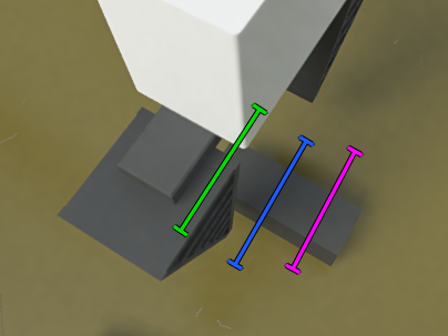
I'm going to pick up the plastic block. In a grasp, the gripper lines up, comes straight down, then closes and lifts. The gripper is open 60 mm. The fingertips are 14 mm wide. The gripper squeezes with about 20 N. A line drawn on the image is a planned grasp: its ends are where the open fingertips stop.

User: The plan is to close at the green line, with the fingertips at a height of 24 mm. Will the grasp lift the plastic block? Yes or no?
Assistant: No
